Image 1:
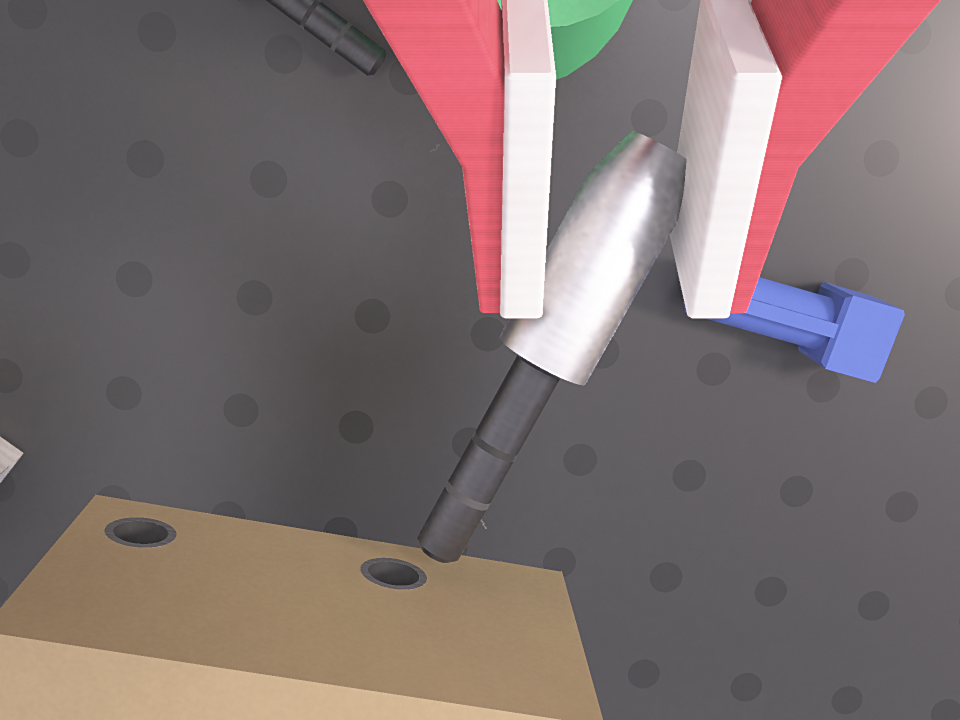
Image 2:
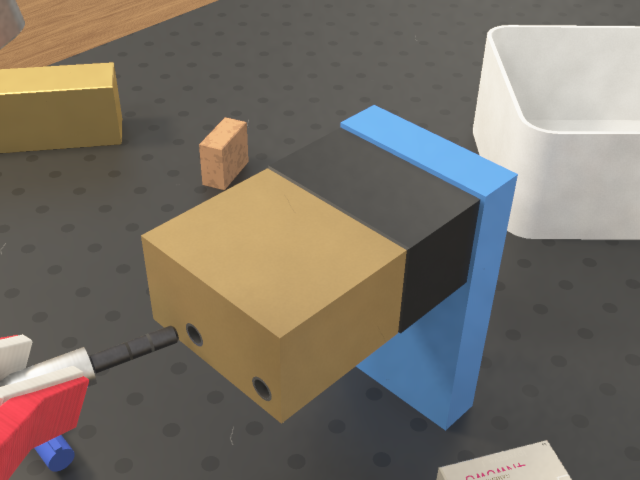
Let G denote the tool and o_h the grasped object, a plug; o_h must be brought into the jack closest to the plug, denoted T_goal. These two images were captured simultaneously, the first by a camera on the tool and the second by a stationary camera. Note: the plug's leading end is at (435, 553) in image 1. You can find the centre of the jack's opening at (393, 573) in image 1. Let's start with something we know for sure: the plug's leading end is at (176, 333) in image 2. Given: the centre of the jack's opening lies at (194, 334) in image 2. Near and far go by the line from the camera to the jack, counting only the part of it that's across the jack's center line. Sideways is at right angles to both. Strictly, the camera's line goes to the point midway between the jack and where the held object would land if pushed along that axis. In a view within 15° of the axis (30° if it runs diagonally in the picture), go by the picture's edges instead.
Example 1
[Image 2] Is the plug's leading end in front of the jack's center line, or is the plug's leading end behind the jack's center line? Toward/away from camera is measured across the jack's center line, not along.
behind
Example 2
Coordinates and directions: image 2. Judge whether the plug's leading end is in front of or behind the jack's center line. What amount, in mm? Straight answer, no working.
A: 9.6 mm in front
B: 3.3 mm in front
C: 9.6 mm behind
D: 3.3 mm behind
D
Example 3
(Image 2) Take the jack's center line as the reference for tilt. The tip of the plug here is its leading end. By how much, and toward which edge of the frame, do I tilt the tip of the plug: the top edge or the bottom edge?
12° toward the top edge
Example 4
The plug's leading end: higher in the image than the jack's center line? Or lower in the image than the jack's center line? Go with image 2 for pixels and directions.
higher
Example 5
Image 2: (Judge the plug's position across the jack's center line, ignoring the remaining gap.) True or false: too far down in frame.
False
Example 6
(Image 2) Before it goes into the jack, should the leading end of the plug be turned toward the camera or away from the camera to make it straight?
away
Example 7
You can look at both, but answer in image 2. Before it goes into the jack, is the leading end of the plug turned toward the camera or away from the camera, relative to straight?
toward
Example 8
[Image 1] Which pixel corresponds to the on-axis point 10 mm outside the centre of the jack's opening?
(407, 505)
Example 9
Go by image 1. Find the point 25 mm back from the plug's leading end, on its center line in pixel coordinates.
(523, 393)
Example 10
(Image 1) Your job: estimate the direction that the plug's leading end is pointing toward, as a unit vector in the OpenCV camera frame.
[-0.47, 0.87, 0.17]
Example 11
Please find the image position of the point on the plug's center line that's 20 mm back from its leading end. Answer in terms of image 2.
(119, 354)
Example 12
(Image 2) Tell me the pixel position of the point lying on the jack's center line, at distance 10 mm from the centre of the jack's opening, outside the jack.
(170, 349)
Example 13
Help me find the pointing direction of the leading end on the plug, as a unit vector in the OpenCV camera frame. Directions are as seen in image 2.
[0.88, -0.31, 0.37]
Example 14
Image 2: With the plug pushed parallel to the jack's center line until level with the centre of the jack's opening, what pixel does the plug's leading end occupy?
(185, 327)
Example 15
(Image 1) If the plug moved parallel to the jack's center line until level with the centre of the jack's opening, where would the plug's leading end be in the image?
(429, 579)
